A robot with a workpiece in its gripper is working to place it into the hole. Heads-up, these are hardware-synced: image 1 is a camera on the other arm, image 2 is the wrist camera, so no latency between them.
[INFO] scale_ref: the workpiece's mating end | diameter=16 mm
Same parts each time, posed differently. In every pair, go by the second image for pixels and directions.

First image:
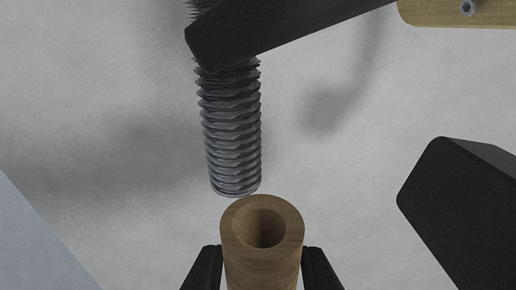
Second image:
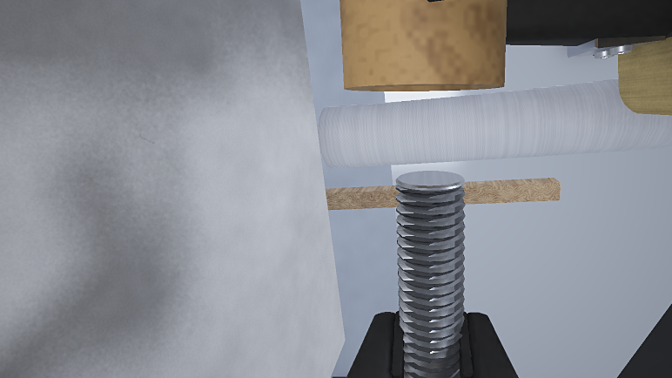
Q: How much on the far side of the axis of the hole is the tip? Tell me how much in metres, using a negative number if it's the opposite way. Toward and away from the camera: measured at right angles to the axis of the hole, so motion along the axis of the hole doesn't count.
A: 0.0079

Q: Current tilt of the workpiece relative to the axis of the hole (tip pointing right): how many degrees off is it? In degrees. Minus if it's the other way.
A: 0
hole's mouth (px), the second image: (423, 88)
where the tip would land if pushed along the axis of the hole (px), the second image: (429, 90)

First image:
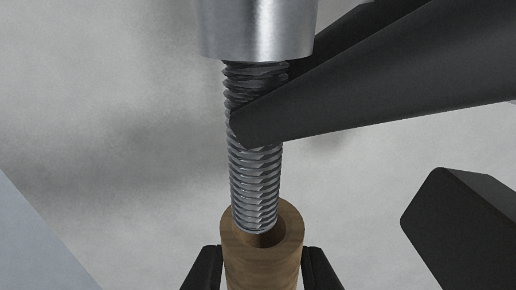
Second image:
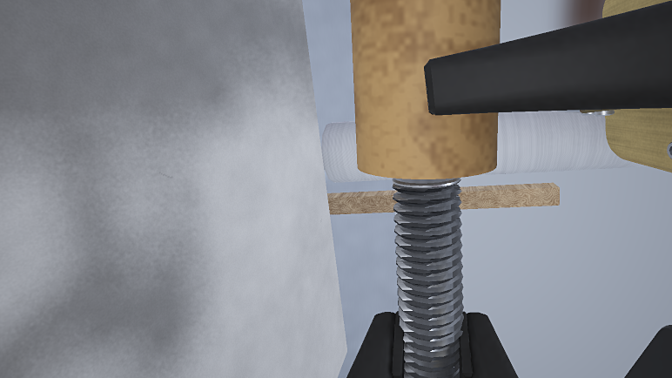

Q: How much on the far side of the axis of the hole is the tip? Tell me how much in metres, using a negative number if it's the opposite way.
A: 0.0024

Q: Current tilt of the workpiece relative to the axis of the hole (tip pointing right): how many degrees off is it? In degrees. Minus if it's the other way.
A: -1
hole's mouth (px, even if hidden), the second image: (426, 164)
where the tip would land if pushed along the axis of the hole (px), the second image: (425, 162)

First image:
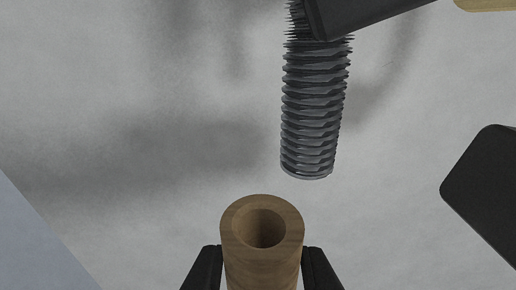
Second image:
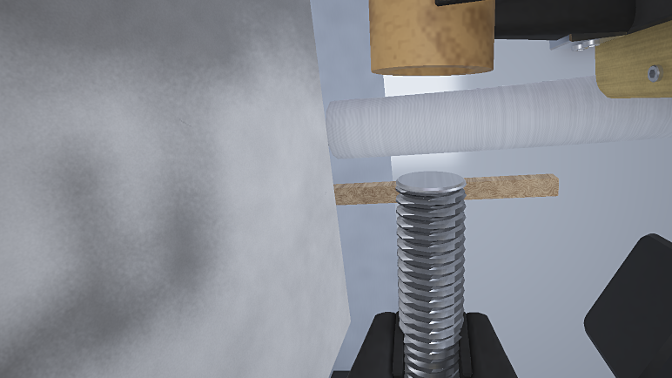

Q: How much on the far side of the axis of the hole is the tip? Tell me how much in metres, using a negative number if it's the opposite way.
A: -0.0131

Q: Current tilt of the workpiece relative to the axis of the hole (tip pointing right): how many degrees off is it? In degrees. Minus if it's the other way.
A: 0
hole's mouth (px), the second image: (431, 71)
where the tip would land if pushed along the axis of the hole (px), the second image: (429, 66)

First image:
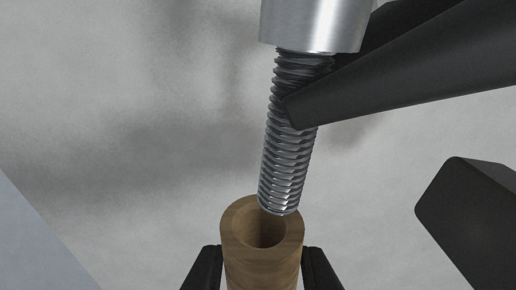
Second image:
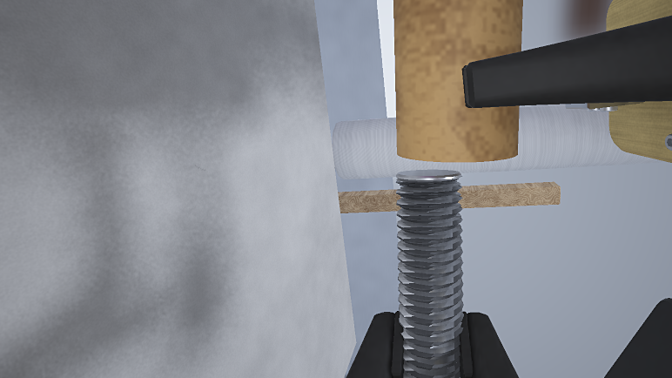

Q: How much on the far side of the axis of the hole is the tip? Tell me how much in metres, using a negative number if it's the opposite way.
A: -0.0062

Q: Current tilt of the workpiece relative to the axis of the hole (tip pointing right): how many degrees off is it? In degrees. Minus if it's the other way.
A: -1
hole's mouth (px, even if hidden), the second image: (455, 152)
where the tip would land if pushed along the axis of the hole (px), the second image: (428, 156)

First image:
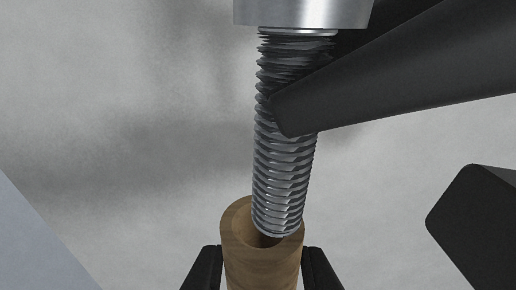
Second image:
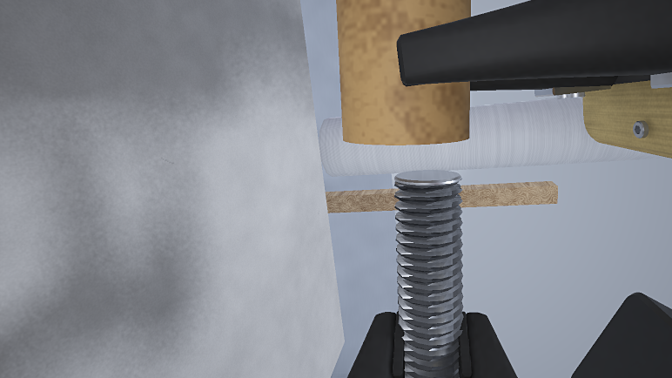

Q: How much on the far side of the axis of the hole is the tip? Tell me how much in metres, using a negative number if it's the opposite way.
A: -0.0045

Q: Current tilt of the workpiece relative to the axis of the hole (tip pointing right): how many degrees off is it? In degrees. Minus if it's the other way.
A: 0
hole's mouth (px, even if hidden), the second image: (406, 137)
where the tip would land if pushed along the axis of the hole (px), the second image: (427, 139)

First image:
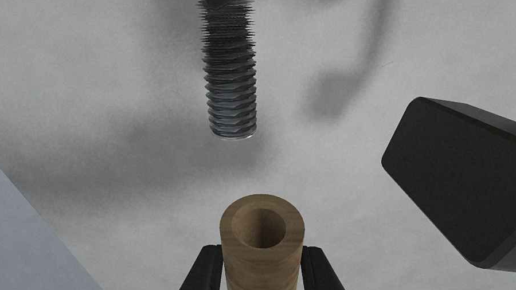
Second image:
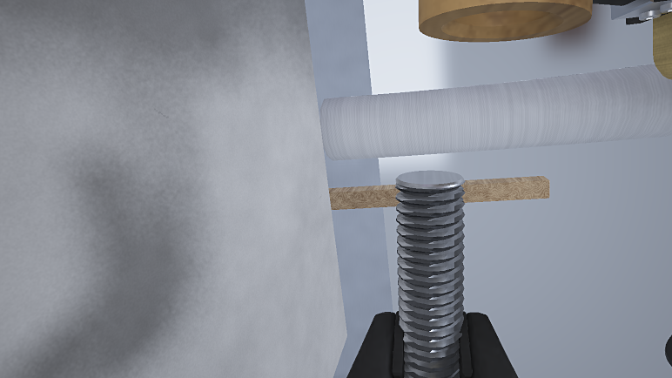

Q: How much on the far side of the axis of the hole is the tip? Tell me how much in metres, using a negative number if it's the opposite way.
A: 0.0075

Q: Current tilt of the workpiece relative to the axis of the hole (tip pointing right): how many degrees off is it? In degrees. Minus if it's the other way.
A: 0
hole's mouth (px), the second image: (499, 26)
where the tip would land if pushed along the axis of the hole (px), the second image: (428, 38)
